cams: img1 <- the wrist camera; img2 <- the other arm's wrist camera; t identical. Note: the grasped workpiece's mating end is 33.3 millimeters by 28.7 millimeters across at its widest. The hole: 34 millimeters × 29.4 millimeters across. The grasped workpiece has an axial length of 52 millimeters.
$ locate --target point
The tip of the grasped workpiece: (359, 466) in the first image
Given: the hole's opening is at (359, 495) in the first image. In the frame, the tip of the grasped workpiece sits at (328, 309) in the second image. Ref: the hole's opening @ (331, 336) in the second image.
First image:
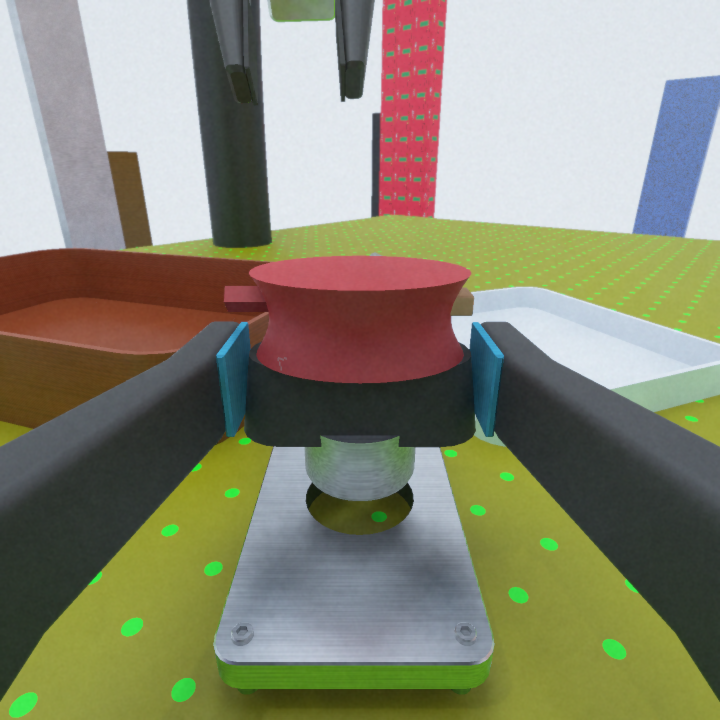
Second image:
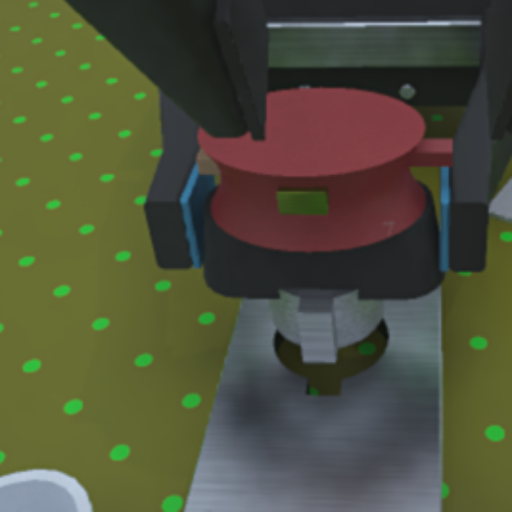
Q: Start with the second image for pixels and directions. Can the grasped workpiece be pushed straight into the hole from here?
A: Yes. It's lined up and straight, so push it straight in.
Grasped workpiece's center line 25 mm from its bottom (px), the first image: (360, 381)
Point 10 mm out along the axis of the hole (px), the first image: (359, 464)
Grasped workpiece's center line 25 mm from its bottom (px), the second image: (320, 229)
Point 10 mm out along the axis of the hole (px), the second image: (328, 307)
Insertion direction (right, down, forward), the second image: [0.04, 0.83, 0.56]
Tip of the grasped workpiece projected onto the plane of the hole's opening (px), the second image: (331, 336)
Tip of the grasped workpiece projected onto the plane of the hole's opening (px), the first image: (359, 495)
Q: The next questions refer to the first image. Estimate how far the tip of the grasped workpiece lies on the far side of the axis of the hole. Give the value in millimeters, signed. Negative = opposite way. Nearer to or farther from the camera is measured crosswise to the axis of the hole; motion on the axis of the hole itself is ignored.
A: -0.1
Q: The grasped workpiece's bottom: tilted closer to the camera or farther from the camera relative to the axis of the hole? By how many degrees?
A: 0.1 deg closer
